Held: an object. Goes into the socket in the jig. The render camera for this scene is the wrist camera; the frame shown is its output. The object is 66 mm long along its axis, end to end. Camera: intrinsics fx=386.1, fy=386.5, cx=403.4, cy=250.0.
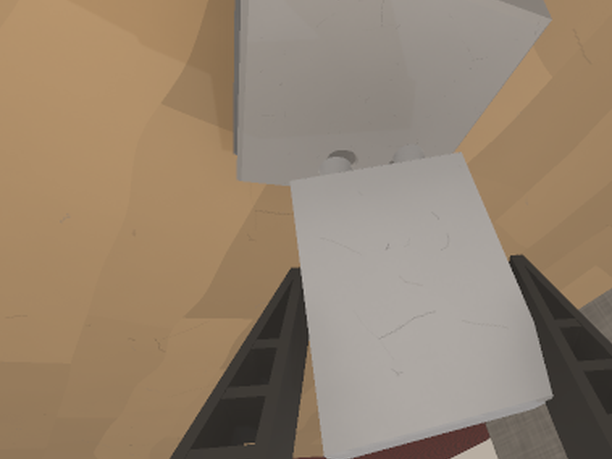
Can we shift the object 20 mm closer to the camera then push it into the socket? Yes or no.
No. That move goes the wrong way. Tilt the object's tail end 6° left and 5° farther from the camera, pivoting on its tip. Roll it 20° clockwise, as seen from its tail end. Move the object 20 mm farther from the camera. Then slide it straight in.
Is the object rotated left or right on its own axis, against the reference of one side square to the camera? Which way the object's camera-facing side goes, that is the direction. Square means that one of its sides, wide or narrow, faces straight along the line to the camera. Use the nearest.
right
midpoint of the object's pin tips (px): (371,160)
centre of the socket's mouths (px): (371,164)
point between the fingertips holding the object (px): (409,281)
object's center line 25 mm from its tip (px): (393,240)
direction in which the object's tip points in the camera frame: [-0.24, -0.84, 0.48]
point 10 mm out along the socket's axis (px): (375,190)
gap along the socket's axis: 14 mm
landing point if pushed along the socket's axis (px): (366,120)
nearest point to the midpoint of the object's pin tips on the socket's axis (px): (376,201)
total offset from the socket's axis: 20 mm
